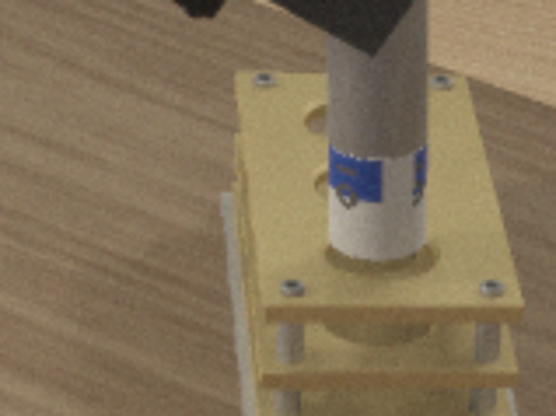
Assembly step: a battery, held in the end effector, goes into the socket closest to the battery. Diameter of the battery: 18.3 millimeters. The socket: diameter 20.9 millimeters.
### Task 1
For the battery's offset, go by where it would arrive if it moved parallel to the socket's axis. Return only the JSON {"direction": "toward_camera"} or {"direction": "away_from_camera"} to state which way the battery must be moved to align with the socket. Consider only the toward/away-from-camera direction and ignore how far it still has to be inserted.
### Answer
{"direction": "away_from_camera"}
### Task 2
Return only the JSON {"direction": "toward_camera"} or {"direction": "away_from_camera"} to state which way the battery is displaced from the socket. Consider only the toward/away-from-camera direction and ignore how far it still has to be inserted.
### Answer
{"direction": "toward_camera"}
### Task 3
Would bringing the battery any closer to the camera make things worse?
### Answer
Yes
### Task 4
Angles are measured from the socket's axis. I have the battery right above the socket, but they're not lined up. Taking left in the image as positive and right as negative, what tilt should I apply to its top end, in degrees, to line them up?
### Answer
-3°
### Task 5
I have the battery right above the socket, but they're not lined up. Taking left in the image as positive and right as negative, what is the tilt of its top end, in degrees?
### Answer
3°
